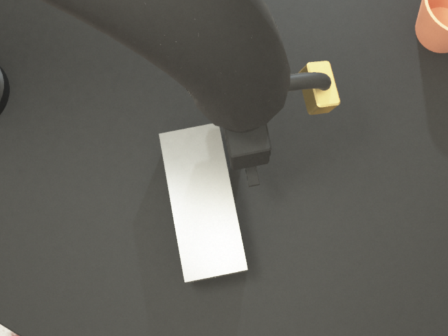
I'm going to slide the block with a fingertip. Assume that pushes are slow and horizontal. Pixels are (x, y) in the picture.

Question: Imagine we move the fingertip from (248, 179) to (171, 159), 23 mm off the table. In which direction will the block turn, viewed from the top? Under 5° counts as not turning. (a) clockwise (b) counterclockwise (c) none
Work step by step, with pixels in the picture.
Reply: In the picture, it goes mostly left.
The center of mass is at (203, 203).
The push's line passes above the center of mass.
Pushing left, above the center of mass, turns it counterclockwise.
Answer: b
